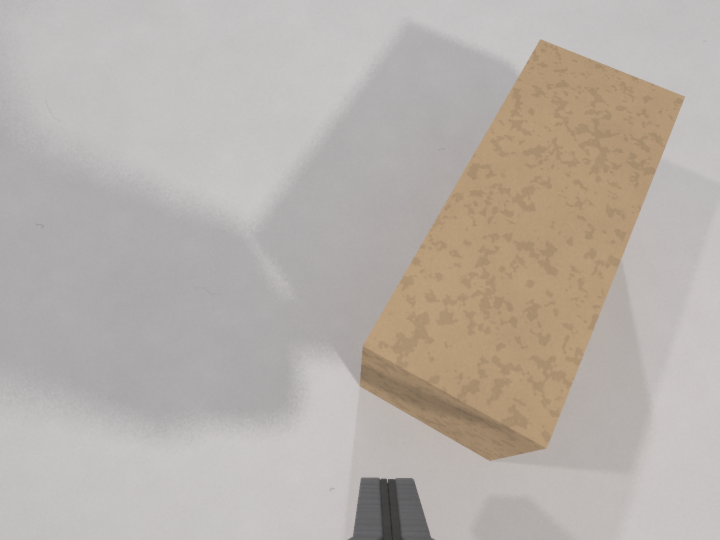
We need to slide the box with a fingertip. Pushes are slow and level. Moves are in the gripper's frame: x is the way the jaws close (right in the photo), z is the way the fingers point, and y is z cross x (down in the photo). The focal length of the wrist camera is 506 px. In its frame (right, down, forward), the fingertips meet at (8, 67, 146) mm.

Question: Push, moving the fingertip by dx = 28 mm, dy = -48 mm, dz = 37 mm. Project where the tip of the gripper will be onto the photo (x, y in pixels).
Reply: (469, 307)

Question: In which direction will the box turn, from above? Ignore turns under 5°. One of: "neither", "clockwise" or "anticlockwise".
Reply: neither

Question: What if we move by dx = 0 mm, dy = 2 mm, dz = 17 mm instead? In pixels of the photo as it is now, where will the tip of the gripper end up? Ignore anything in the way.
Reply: (383, 472)

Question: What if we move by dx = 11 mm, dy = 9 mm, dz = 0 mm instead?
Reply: (422, 530)

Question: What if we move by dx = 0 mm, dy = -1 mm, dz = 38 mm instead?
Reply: (381, 428)

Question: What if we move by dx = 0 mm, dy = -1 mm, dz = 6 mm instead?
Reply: (385, 485)
